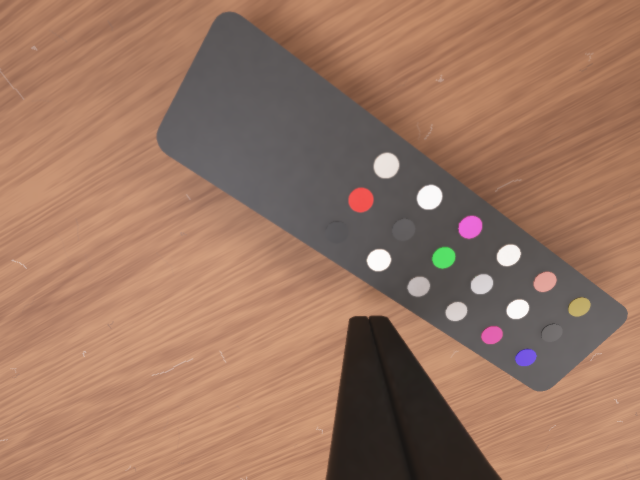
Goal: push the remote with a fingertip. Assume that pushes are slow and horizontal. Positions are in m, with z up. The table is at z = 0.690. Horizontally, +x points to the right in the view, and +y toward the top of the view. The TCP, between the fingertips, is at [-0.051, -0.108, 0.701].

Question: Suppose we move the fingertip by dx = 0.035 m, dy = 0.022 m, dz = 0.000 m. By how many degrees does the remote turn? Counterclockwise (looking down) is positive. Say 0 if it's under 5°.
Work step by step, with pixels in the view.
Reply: The push goes from [368, 321] to [476, 263].
In the view, it goes mostly right.
The center of mass is at [407, 228].
The push's line passes below the center of mass.
Pushing right, below the center of mass, turns it counterclockwise.
Answer: 21
